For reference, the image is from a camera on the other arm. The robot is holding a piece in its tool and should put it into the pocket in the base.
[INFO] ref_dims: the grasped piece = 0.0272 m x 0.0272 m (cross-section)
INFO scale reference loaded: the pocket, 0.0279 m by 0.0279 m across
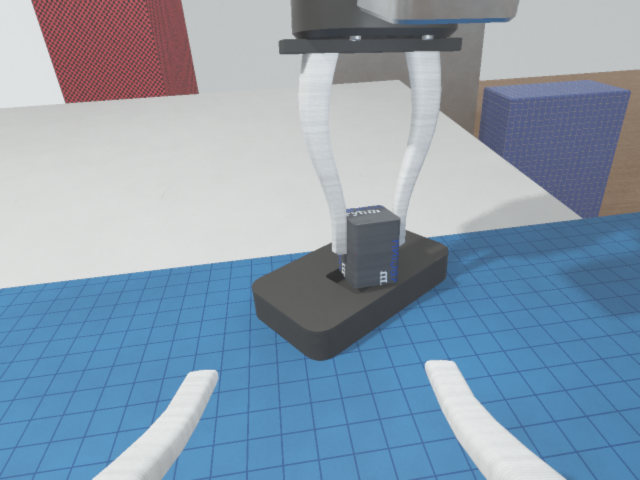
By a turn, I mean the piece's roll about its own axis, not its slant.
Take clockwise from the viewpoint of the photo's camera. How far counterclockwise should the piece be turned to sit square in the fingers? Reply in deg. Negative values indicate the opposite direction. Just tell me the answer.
0

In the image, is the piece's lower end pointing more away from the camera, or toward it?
away

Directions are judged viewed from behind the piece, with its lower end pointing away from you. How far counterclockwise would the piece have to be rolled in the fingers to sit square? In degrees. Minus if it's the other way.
0
